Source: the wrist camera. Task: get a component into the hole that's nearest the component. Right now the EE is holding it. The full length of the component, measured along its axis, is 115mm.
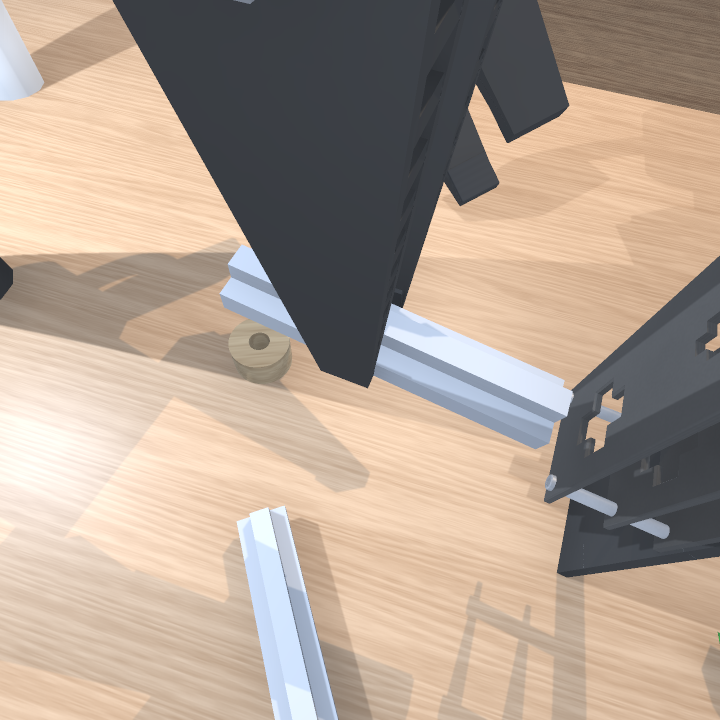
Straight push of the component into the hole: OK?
Not yet. Swing the component's tail end 2° down in the image and 5° farther from the camera, pivoting on its tip. Roll it 5° counterclockwise, as seen from its tail end. Move the component 5.3 mm up in the image. Then guide it straight in.
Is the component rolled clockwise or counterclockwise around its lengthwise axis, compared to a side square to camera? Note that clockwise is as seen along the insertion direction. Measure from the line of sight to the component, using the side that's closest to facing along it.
counterclockwise
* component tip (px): (550, 414)
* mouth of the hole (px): (599, 417)
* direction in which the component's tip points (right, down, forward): [0.91, 0.41, -0.06]
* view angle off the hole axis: 69°
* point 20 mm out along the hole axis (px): (539, 392)
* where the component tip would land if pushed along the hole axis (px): (592, 431)
